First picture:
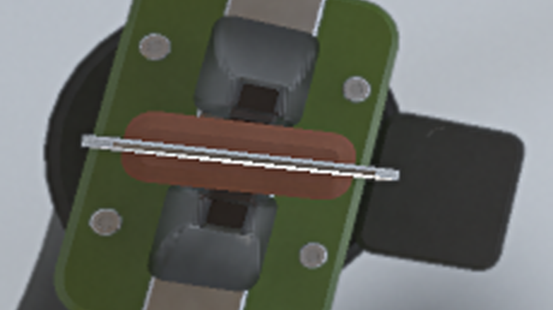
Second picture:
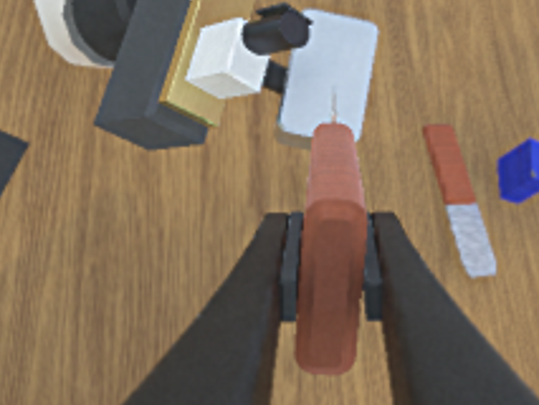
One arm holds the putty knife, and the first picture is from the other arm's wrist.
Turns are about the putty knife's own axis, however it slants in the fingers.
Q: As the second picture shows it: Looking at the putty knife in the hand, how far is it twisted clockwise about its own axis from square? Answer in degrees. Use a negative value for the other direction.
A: 5
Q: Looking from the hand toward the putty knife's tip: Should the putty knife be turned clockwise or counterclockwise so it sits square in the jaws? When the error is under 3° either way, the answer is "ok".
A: counterclockwise
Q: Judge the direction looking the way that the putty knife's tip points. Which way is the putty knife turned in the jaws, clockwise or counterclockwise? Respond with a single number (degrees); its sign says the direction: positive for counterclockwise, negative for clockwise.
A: -5
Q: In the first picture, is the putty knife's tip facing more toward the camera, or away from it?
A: toward
